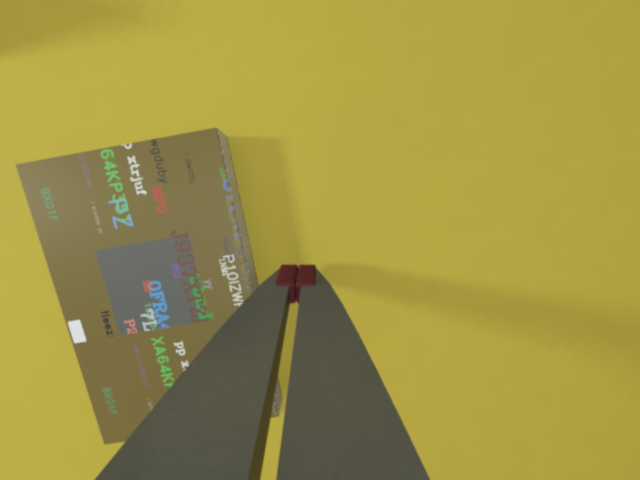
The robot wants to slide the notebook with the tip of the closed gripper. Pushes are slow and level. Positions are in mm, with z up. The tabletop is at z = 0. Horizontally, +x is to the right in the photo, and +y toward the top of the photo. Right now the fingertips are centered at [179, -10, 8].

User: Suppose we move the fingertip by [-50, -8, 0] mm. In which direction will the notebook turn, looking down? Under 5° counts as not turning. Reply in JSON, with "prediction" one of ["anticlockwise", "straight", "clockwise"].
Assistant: {"prediction": "straight"}

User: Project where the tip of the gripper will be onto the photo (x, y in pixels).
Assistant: [195, 290]

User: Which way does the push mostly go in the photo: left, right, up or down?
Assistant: left

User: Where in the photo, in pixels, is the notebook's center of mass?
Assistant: [164, 294]

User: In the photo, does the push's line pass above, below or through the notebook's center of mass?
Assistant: Through it

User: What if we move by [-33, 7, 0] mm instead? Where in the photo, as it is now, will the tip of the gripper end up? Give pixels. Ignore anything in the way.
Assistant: [230, 258]
